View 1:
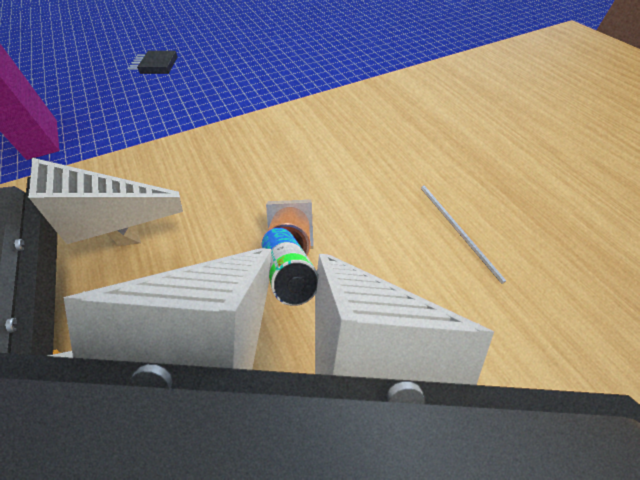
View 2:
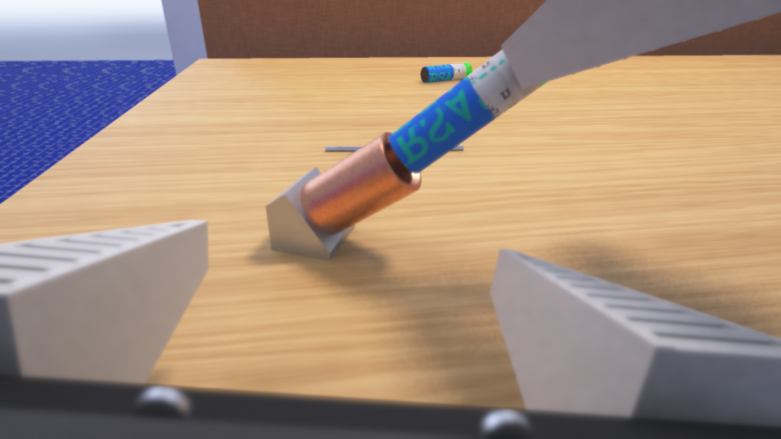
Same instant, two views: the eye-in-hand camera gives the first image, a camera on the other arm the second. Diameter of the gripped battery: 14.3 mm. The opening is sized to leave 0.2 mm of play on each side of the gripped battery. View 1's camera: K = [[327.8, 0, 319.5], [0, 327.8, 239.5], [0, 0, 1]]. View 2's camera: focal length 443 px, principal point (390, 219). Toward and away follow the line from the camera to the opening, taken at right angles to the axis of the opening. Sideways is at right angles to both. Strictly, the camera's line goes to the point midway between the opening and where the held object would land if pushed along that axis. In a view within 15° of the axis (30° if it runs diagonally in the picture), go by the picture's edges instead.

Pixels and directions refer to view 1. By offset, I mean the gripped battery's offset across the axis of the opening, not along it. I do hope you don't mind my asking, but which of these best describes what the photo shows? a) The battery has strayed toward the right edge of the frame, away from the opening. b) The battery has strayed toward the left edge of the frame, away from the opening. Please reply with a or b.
b
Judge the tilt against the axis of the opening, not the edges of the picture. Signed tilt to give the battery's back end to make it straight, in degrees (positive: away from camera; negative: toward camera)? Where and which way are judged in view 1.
+6°
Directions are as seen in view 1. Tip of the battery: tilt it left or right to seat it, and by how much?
Right by 9°
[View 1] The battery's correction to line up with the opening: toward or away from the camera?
Away
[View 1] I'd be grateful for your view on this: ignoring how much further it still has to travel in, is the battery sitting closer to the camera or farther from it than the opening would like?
closer
